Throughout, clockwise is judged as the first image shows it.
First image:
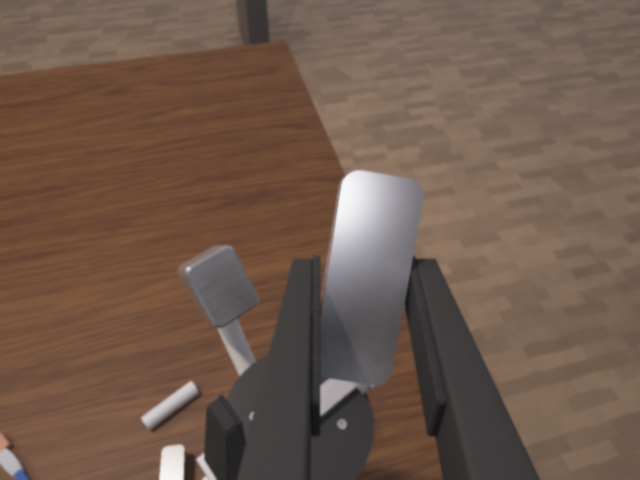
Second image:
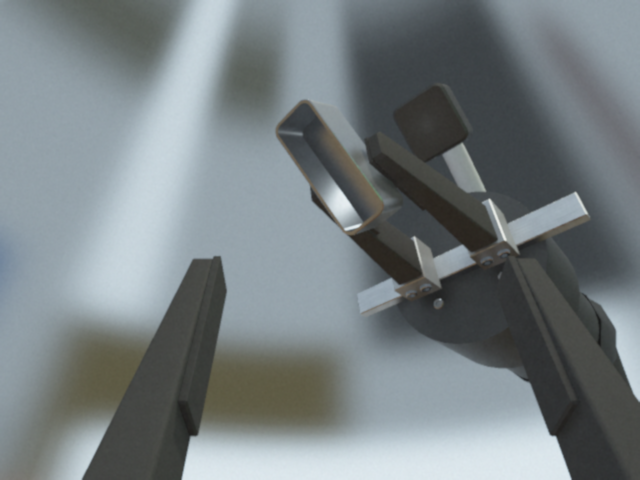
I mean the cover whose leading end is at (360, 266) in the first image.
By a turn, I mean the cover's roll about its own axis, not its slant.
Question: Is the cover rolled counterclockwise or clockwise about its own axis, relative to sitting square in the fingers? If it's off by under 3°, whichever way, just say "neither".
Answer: clockwise
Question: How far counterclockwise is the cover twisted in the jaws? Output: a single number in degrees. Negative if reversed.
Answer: -9
